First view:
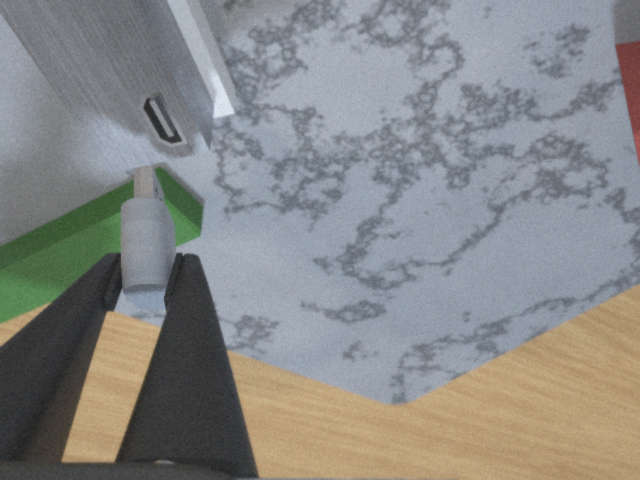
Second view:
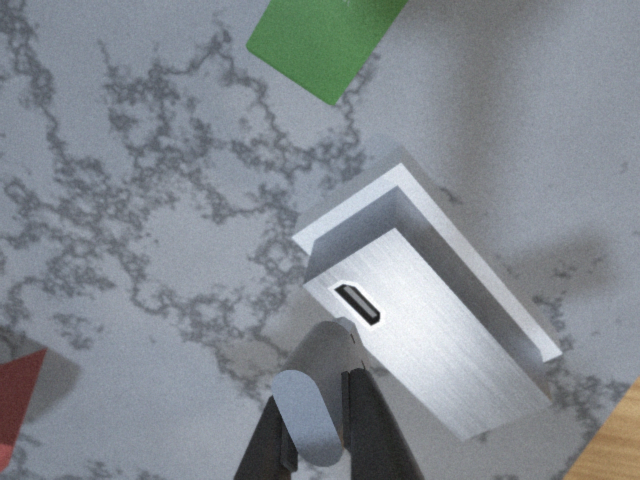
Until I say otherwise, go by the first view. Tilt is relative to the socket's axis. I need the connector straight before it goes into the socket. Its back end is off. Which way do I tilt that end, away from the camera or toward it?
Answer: Toward the camera.
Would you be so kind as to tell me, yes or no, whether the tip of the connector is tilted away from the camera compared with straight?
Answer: No
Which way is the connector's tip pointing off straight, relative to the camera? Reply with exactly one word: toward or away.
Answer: toward
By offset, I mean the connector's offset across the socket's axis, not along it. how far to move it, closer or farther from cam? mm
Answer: closer, 3.1 mm
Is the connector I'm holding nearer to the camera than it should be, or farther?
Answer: It's farther than it should be.
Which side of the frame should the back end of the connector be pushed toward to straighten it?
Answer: Left
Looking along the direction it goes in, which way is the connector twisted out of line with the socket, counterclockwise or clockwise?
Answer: It's twisted 14.8° clockwise out of line.
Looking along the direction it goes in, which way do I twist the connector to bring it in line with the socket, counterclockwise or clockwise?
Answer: Twist it 14.8° counterclockwise.
